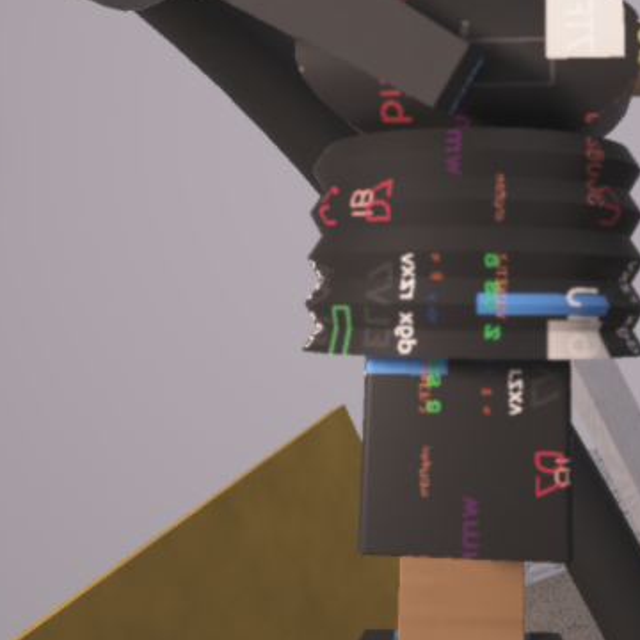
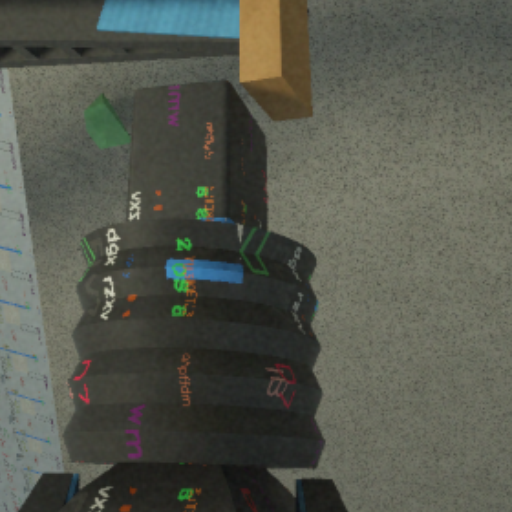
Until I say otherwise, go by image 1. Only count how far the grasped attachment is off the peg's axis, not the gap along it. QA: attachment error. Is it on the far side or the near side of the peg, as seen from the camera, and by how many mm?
Near side, 13.8 mm
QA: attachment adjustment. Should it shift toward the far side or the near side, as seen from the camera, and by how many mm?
Far side, 13.8 mm
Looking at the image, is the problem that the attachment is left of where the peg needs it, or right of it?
It's right of it.
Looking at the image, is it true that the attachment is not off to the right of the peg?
No
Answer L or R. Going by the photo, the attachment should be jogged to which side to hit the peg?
L
